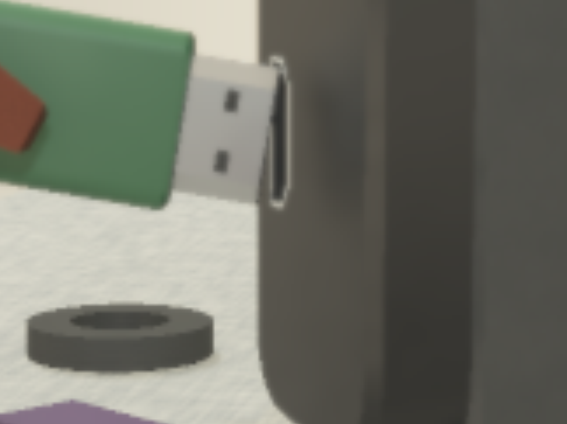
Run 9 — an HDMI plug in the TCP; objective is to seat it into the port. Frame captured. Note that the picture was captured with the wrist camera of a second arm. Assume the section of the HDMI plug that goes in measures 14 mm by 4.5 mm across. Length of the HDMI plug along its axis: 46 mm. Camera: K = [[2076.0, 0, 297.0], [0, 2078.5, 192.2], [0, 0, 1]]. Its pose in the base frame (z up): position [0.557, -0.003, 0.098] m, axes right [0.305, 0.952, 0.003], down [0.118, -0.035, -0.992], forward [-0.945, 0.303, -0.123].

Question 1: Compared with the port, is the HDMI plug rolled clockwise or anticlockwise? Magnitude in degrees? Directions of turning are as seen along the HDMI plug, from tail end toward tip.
anticlockwise, 0.7°

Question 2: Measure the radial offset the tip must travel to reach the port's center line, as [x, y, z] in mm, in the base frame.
[-6.9, 0.0, -0.3]

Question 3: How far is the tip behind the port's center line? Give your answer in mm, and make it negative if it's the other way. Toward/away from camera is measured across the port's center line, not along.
-7

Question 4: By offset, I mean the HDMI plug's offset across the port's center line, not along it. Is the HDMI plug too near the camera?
Yes

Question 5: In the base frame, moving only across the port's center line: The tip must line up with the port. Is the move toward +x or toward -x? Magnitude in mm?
-x, 7 mm

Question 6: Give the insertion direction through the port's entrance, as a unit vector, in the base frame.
[0.00, 1.00, 0.00]

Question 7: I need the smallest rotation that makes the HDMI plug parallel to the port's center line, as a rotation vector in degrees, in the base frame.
[10, 0, 19]

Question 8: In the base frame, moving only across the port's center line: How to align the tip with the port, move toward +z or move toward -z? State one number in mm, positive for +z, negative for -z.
0

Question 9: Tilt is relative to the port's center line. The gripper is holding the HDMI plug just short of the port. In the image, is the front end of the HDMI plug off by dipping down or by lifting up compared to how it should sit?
down

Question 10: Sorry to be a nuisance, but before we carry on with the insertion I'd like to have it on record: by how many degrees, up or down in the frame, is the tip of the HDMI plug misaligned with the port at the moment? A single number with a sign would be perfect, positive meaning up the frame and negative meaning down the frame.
-11.3°

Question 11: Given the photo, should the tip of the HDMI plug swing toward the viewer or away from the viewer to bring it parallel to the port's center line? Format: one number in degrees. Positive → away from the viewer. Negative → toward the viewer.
+17.9
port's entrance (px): (280, 133)
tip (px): (269, 137)
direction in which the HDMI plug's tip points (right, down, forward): [0.99, 0.17, 0.00]
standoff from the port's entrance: 3 mm
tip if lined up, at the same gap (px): (250, 134)
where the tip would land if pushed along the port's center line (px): (300, 136)
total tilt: 21.1°
